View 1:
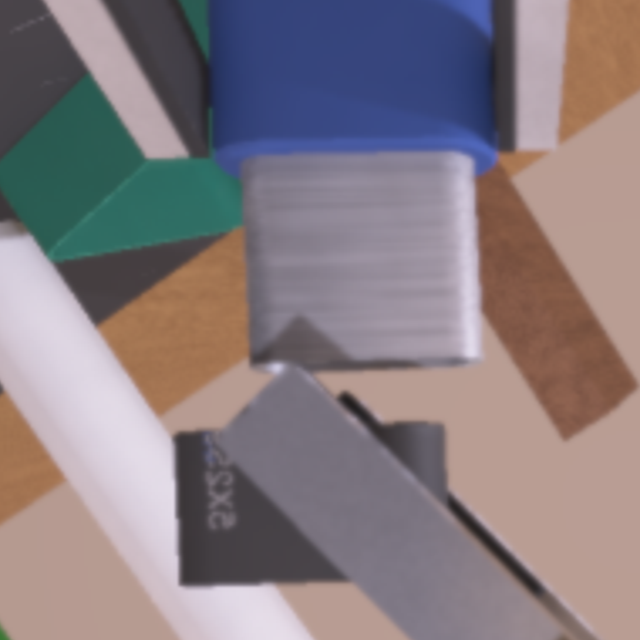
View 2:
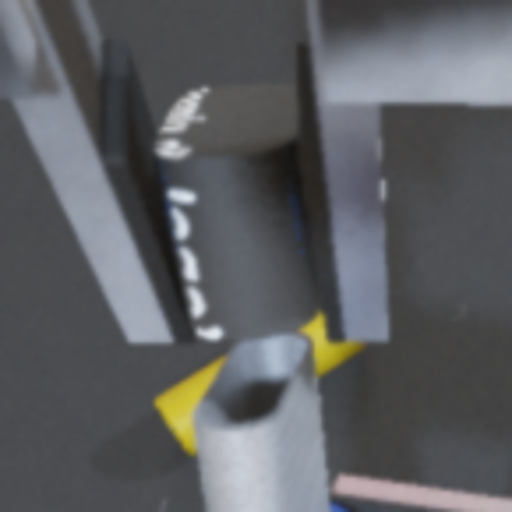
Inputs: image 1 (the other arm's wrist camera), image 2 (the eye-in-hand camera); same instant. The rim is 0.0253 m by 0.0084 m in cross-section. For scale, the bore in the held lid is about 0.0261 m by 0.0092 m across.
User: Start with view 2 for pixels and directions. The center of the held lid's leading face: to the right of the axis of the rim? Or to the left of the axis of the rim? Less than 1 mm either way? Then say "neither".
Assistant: Right
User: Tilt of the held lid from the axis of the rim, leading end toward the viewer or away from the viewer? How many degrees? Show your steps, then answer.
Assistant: Leading end at (262, 288)
10 mm back along its center line: (245, 188)
If it were straight, that would be at (250, 188)
The difference has a component of 0.7 px away from the viewer
At about 2.97 px/mm, that's 0.7 / 2.97 = 0.2 mm
Its rear end leans asin(0.2 / 10) = 1° that way, so its leading end points toward the viewer
Final answer: 1° toward
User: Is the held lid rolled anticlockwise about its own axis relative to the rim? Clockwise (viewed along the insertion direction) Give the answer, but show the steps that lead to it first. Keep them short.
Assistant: Across its leading end, its midline runs from (201, 292) to (323, 283)
Matched to the rim, that would run from (202, 289) to (322, 286)
So it's rolled about 9° anticlockwise
Final answer: Yes
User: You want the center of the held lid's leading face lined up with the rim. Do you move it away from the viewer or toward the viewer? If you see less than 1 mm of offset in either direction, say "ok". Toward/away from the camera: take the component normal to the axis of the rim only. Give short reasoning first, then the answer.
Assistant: View 2: leading end at (262, 288), rim at (256, 375)
View 1: leading end at (310, 428), rim at (367, 365)
Let g be the gap along the axis, d the offset away from view 2's camera, and s the offset to the right in view 2
s ≈ 1.7 mm
In view 2 it looks 8.7 mm out along the axis: 0.92 g + 0.39 d = 8.7
In view 1 it looks -6.5 mm across the axis (right is positive): -0.93 d - 0.36 s = -6.5
Solving: g = 6.8 mm, d = 6.3 mm
Final answer: Toward
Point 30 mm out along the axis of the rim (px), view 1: (380, 636)
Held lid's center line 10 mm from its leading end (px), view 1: (314, 519)
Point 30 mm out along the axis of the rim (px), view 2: (215, 55)
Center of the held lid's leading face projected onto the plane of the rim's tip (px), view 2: (269, 350)
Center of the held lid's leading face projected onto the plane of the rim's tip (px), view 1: (307, 367)
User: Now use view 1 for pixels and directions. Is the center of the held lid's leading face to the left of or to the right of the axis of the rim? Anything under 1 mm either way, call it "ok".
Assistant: Left
